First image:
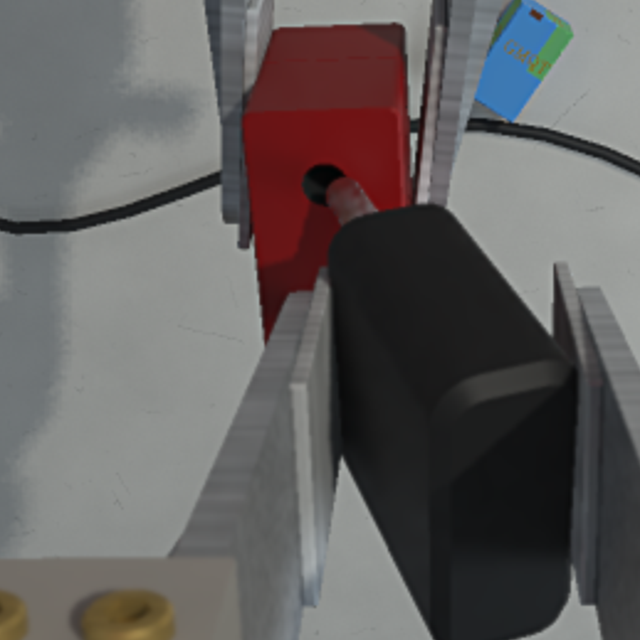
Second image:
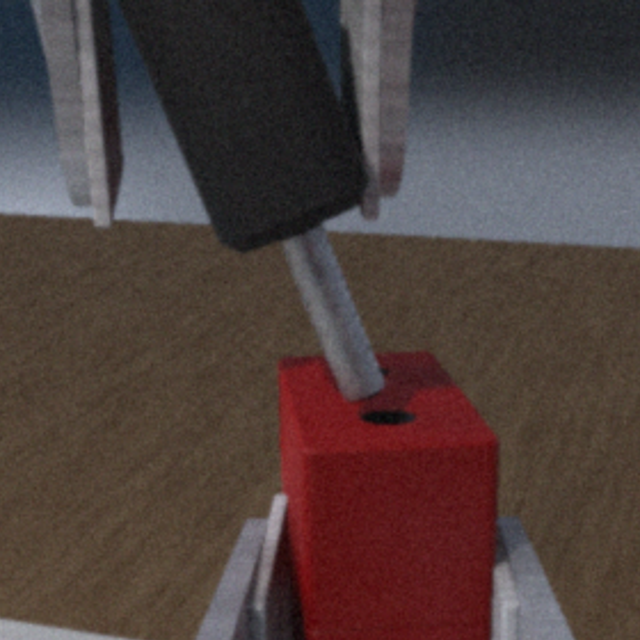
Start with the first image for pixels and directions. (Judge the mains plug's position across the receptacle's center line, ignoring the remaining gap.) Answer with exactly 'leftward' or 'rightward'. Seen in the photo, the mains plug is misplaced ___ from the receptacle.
rightward
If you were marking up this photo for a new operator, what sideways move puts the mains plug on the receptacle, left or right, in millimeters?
Left, 2 mm
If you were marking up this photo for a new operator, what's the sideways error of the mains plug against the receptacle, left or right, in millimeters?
Right, 2 mm
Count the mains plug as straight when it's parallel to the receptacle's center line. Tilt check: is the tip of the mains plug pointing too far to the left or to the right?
left
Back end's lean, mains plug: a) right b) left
a
